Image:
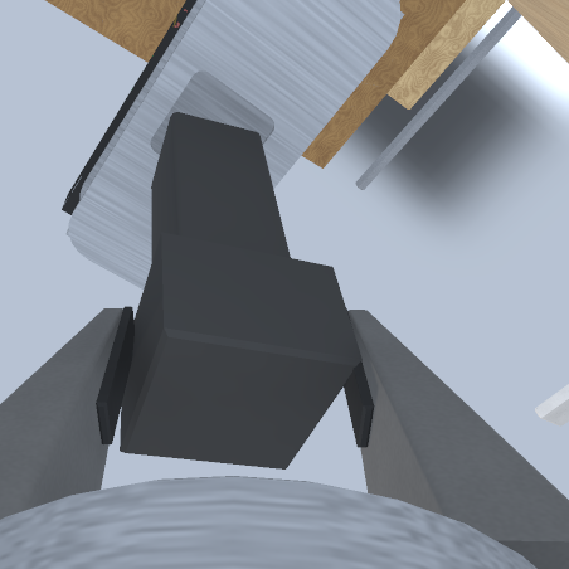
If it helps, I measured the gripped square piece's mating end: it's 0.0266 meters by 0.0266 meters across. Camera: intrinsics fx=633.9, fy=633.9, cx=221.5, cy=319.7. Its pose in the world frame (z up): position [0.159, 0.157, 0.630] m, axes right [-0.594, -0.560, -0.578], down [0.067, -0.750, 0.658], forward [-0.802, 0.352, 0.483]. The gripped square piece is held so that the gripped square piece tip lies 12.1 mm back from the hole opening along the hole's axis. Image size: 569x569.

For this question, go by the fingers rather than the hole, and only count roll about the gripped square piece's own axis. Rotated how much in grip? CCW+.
-18°
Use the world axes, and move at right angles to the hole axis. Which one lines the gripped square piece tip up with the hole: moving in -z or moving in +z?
-z
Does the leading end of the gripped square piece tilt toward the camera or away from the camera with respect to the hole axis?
toward
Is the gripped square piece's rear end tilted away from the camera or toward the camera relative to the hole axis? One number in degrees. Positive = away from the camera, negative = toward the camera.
8
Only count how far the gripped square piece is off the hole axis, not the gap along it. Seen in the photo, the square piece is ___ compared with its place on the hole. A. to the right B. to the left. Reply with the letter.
B
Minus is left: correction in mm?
2 mm
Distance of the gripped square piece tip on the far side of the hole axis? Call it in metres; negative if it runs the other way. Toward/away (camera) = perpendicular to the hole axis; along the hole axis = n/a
0.003
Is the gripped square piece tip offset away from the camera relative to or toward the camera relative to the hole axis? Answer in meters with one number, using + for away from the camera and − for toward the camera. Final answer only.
0.003
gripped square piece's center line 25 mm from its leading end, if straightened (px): (203, 198)
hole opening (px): (212, 135)
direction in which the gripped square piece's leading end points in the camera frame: [-0.08, -0.71, 0.70]
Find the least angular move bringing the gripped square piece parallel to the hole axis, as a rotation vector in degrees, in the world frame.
[3, 3, 8]
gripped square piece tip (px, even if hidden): (204, 160)
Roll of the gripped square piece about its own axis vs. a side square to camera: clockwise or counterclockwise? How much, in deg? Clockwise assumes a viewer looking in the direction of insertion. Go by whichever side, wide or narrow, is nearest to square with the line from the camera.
23° clockwise
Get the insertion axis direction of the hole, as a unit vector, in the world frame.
[-0.67, 0.74, 0.00]
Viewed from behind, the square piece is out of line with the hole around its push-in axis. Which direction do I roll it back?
Clockwise
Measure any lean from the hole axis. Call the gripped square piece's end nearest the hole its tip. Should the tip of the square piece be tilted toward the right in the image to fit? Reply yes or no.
yes
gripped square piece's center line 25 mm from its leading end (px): (210, 210)
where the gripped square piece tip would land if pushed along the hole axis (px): (204, 145)
